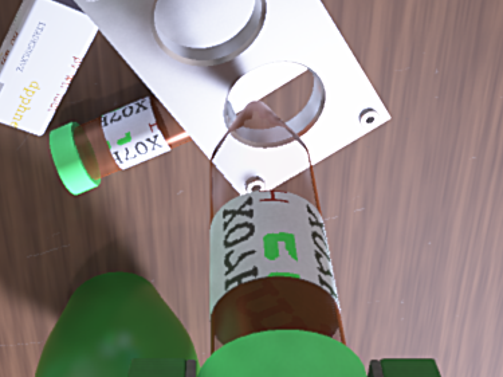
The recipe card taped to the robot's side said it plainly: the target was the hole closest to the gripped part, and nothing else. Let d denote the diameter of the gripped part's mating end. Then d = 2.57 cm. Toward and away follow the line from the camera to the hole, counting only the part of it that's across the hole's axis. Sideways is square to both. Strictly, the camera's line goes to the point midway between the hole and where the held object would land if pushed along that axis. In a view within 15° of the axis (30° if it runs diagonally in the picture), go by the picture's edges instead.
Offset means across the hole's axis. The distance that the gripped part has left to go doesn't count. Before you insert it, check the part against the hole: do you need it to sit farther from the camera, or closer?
Farther
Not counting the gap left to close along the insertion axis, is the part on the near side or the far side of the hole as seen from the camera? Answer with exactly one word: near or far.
near
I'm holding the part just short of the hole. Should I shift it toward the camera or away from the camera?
I should shift it away from the camera.
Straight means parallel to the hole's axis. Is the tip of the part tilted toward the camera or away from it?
away
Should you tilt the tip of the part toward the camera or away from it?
toward
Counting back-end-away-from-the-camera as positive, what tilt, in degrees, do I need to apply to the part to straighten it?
4.3 degrees
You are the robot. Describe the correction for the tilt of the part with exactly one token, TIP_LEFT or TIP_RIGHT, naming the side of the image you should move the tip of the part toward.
TIP_LEFT
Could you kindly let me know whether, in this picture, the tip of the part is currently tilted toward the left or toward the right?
The tip is tilted toward the right.
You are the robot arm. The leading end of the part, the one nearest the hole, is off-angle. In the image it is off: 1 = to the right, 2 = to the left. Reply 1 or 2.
1
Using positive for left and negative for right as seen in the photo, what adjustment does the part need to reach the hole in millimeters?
-5.6 mm
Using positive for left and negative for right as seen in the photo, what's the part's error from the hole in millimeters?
+5.6 mm
